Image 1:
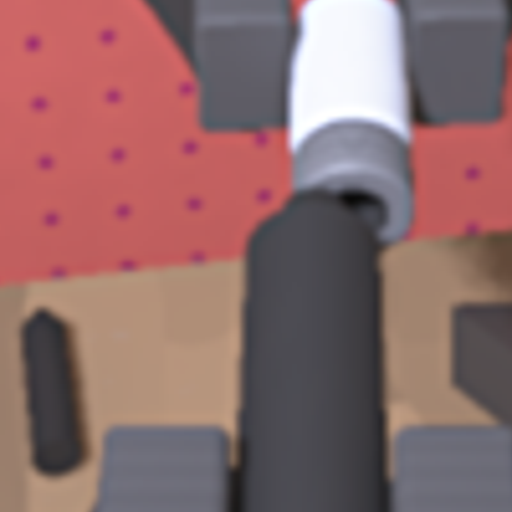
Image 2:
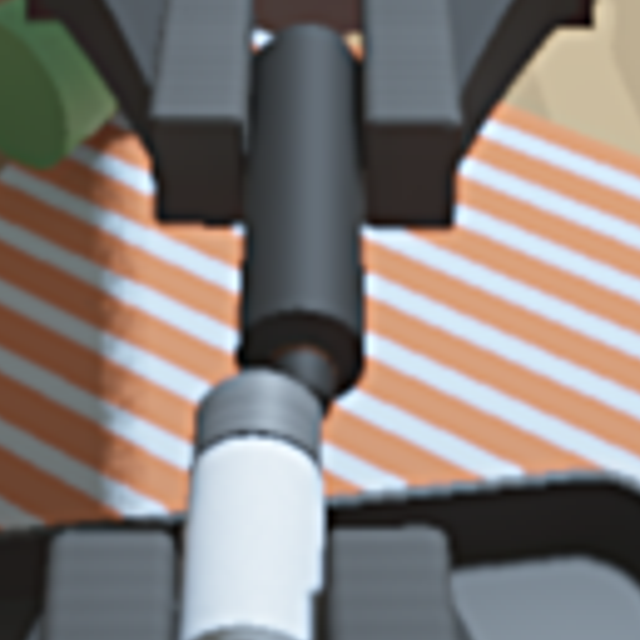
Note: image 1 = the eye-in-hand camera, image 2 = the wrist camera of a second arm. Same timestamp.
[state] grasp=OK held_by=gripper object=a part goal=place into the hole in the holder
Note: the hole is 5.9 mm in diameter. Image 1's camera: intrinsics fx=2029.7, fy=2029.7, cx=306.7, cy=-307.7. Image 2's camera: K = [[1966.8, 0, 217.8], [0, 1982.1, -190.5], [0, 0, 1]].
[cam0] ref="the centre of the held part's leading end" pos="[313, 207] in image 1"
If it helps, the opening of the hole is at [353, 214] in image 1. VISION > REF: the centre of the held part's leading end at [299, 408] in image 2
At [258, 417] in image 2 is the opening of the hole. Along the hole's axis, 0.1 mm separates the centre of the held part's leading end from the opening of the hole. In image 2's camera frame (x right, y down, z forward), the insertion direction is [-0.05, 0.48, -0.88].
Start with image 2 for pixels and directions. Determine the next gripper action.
Move the part 3 mm to the left and 1 mm away from the viewer. Then slide it straight in.

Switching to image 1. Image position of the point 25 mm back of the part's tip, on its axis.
[312, 460]

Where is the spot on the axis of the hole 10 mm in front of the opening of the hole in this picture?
[355, 307]

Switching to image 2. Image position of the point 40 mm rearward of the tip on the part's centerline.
[305, 95]

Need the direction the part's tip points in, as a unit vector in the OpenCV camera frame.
[-0.05, 0.48, -0.88]

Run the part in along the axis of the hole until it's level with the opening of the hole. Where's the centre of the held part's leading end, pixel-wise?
[299, 410]

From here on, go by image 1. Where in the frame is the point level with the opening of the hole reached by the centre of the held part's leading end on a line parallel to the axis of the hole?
[313, 206]
